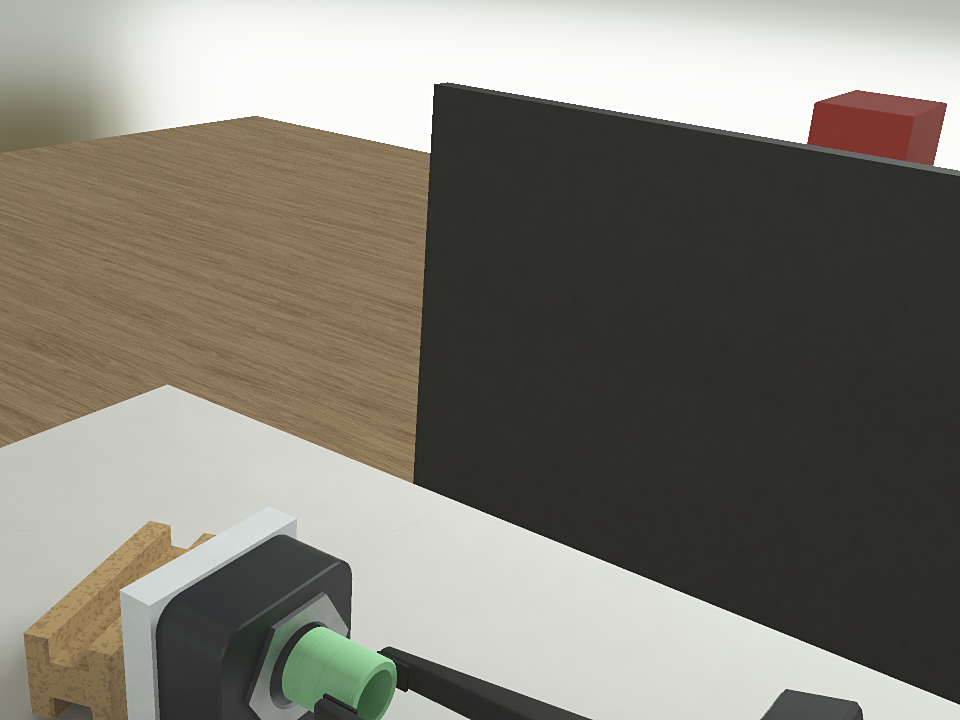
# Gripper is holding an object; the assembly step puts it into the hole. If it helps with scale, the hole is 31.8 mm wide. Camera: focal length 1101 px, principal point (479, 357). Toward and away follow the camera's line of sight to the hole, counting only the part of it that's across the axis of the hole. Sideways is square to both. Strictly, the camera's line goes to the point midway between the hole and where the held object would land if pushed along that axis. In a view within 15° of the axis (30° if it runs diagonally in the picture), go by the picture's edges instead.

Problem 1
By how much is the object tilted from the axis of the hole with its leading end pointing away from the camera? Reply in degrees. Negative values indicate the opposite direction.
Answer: 0.0
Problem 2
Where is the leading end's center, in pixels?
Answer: (308, 663)
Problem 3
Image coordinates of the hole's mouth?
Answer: (301, 665)
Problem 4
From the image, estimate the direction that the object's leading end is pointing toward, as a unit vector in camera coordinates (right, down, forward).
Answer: [-0.84, -0.26, 0.48]
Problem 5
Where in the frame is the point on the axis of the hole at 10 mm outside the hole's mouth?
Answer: (322, 675)
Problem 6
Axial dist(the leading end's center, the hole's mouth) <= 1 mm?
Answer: No
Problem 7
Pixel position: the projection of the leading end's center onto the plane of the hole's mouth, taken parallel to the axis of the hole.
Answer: (302, 660)
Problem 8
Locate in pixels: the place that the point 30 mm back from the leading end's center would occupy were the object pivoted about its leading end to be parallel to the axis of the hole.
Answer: (372, 696)
